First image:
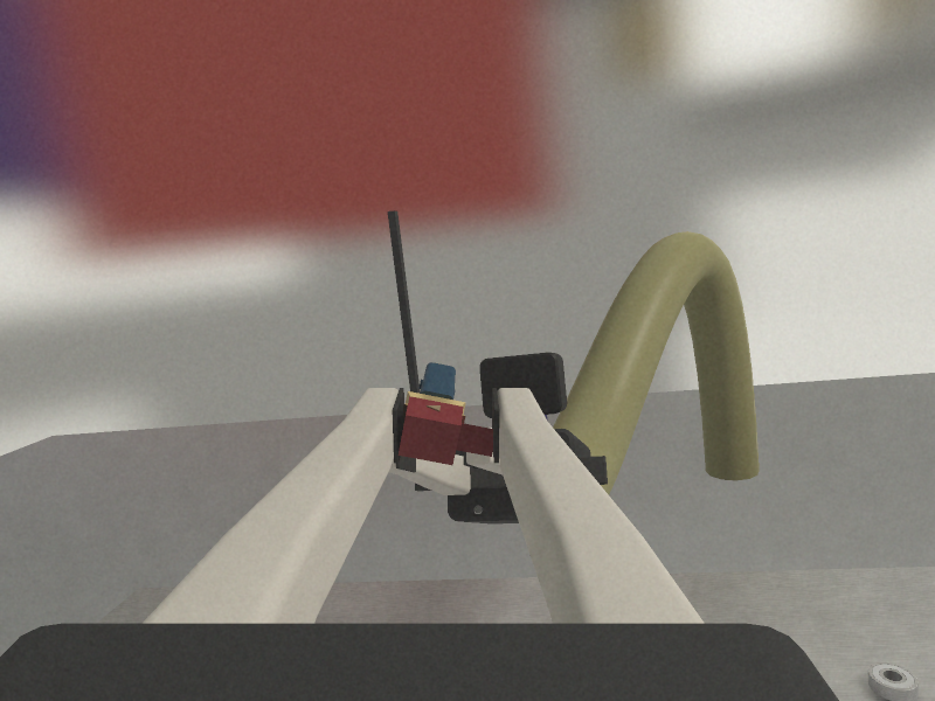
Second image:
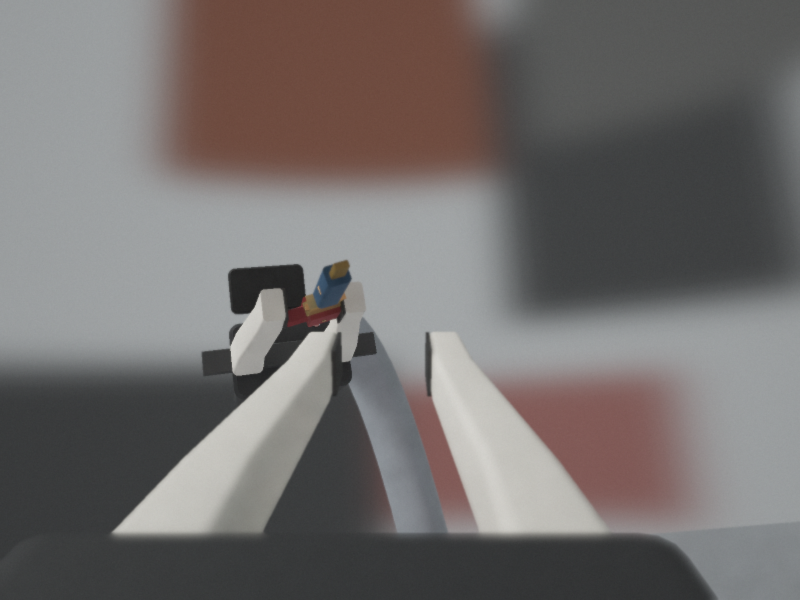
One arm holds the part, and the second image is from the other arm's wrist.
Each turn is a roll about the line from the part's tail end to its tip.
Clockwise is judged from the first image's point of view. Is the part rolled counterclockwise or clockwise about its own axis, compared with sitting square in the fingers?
Clockwise
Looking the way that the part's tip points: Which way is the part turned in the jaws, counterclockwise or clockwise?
Clockwise
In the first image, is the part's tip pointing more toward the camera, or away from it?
Away
